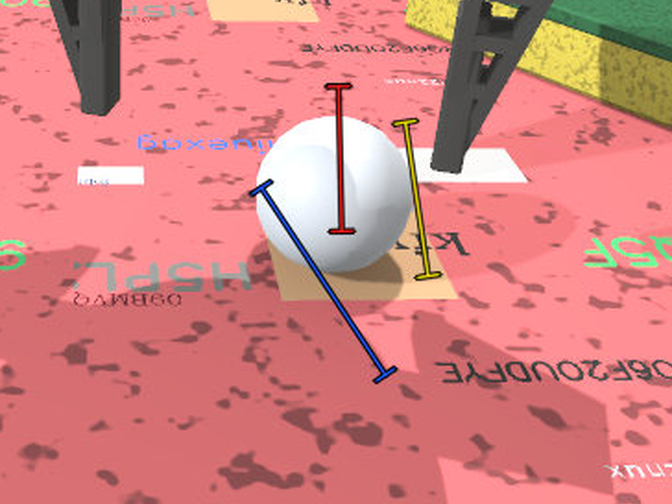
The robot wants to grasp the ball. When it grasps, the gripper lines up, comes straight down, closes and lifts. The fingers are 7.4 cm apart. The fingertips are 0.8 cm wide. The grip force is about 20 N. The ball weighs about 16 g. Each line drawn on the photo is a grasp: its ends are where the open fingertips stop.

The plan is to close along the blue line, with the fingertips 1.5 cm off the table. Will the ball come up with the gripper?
No
